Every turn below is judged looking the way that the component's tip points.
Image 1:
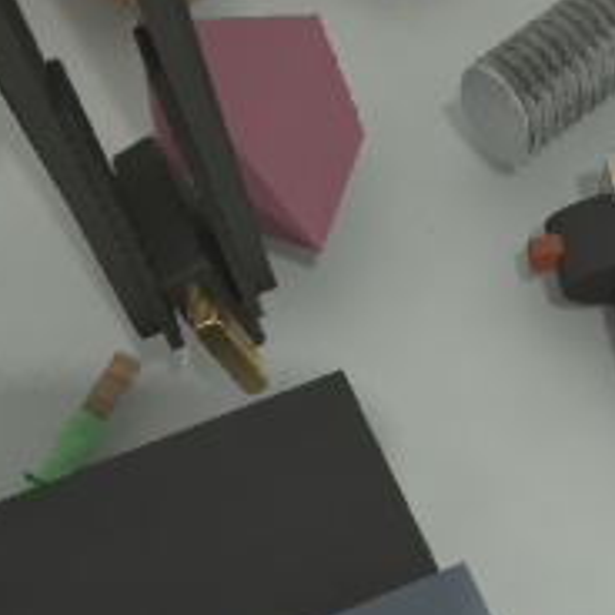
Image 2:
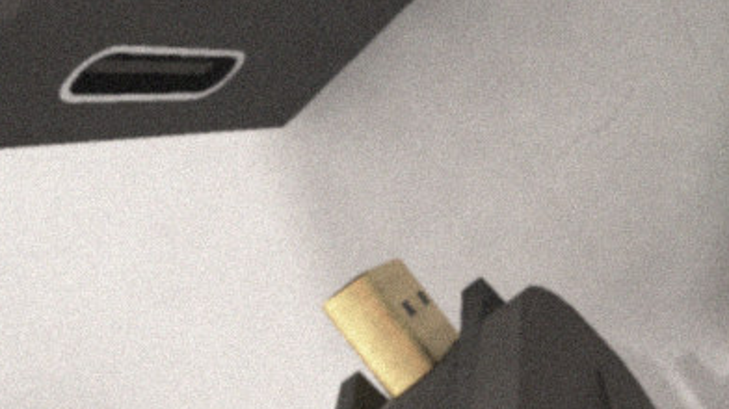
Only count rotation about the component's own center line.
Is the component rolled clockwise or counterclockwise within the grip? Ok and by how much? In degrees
Clockwise, 11 deg

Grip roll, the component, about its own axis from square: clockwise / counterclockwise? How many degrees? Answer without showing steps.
Clockwise, 11 deg
